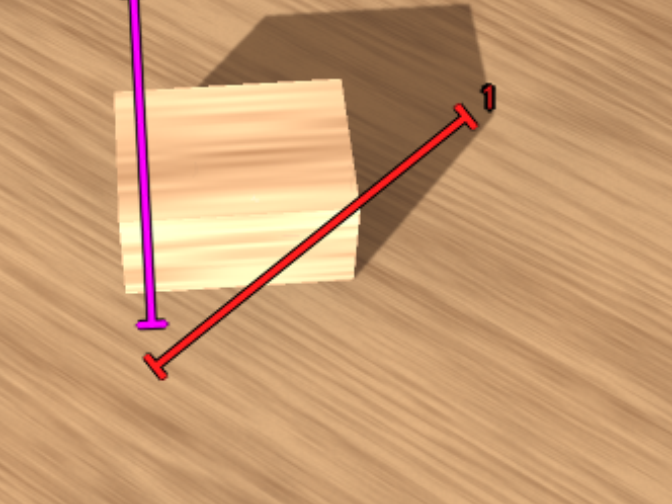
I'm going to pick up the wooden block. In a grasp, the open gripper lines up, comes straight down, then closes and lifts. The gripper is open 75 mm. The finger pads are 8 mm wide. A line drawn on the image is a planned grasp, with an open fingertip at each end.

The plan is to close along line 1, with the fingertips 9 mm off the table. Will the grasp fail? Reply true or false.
true
